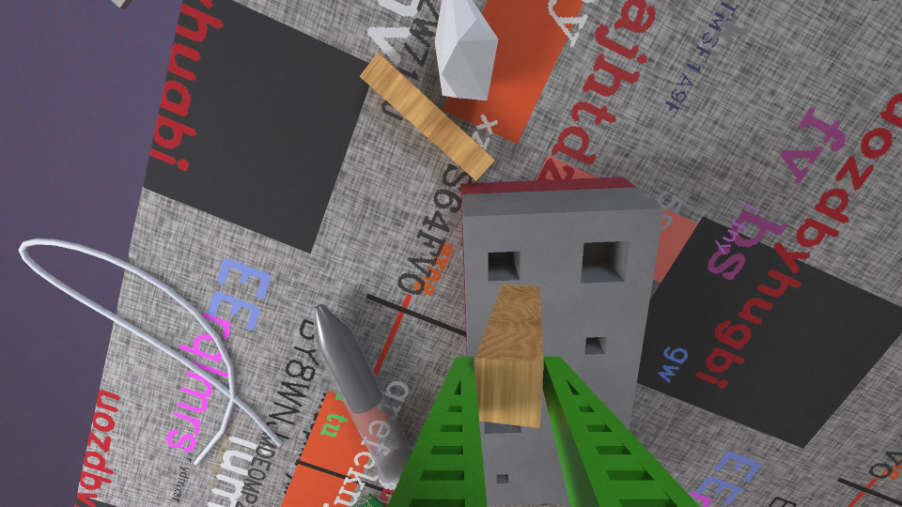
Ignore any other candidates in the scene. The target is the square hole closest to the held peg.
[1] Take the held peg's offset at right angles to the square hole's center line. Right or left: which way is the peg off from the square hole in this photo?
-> It's off to the right.

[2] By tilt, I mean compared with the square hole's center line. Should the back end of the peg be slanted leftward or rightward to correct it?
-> It should be slanted rightward.

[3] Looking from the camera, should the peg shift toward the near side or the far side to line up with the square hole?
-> Far side

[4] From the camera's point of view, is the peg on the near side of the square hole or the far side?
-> The near side.

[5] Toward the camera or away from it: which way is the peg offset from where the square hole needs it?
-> Toward

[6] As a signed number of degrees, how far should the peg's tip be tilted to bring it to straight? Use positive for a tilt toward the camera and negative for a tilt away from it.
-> +18°
